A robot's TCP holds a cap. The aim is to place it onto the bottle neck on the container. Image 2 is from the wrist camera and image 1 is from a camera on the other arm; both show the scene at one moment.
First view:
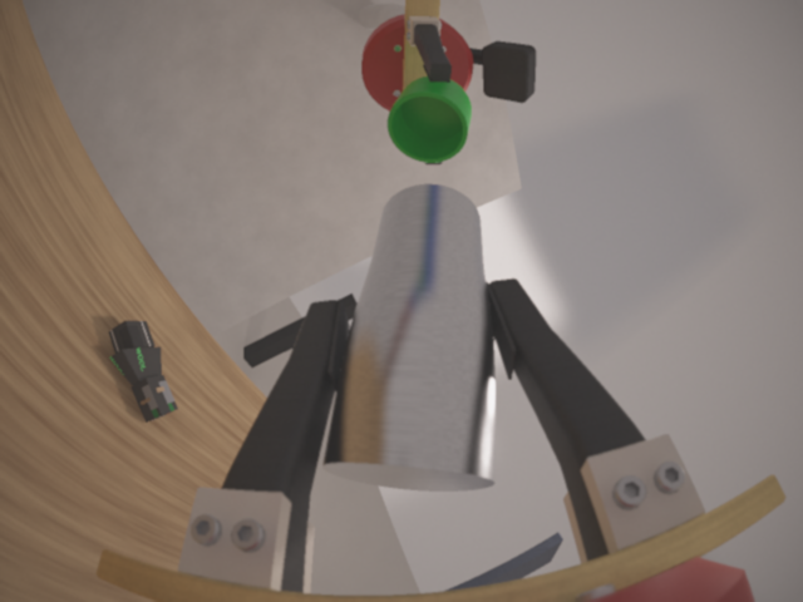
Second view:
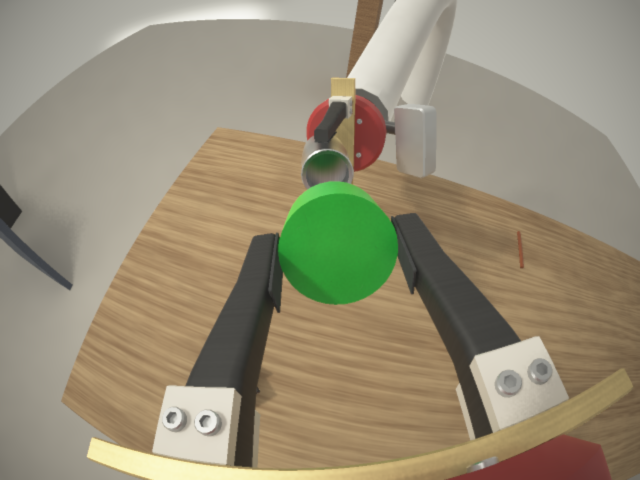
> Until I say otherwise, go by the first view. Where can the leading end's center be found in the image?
(426, 129)

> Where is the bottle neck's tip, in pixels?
(431, 223)

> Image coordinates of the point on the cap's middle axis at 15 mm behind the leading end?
(432, 116)

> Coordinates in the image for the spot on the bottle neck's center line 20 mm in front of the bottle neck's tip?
(433, 187)

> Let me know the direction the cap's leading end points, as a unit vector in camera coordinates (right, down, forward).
[-0.23, 0.79, -0.57]

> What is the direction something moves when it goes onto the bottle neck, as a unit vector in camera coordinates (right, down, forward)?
[-0.11, 0.80, -0.59]

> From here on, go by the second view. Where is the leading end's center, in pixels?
(334, 229)

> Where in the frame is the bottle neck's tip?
(327, 175)

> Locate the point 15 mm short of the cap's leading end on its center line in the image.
(337, 242)

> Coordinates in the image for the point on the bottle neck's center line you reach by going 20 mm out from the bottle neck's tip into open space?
(329, 183)

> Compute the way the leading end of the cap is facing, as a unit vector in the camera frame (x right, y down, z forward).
[0.00, -0.34, 0.94]

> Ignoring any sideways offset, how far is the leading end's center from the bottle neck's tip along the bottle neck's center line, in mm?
68.9 mm

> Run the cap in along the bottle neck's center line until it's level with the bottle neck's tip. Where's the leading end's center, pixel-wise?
(327, 182)

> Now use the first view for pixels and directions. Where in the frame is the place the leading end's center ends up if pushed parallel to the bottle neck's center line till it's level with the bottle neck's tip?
(415, 223)

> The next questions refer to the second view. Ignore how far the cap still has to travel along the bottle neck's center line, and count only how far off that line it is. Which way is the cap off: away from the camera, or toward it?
away

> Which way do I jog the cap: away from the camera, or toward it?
toward

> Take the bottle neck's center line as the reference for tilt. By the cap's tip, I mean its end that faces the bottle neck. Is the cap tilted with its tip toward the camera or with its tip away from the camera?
It's tilted 7° with its tip away from the camera.

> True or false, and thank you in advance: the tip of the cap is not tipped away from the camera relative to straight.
False

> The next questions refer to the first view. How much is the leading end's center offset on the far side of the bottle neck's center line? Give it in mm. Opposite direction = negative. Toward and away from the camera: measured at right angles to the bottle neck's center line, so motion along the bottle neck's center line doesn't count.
0.6
